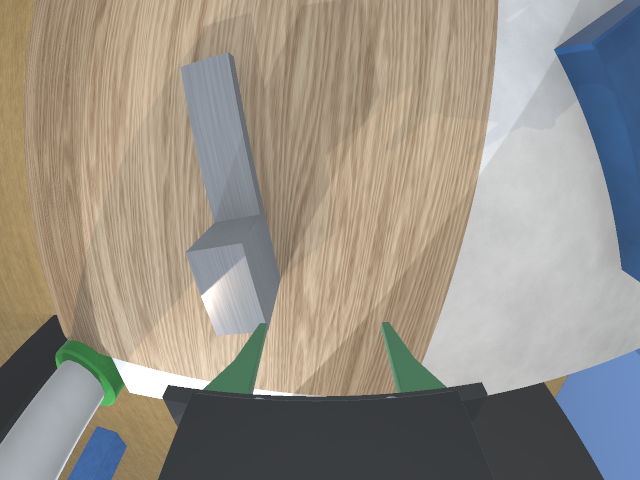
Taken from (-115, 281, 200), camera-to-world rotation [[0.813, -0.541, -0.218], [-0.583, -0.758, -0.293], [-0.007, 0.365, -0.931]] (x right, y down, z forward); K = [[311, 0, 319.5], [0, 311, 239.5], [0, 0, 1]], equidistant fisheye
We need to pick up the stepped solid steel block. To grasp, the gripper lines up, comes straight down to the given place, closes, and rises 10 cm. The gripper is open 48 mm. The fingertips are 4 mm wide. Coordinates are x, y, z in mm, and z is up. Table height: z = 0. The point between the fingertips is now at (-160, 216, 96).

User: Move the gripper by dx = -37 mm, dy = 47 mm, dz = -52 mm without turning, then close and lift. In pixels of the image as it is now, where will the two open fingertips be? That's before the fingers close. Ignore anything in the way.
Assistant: (183, 242) and (262, 242)

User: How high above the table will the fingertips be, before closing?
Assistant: 44 mm

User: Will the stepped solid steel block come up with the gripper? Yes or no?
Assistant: Yes

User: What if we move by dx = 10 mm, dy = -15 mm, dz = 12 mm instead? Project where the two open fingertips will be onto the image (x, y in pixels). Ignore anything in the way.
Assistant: (305, 358) and (423, 353)

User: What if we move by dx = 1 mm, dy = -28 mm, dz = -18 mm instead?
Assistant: (310, 340) and (403, 337)

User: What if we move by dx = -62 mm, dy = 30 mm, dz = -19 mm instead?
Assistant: (152, 313) and (234, 319)

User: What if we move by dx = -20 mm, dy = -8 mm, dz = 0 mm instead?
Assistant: (245, 356) and (351, 358)
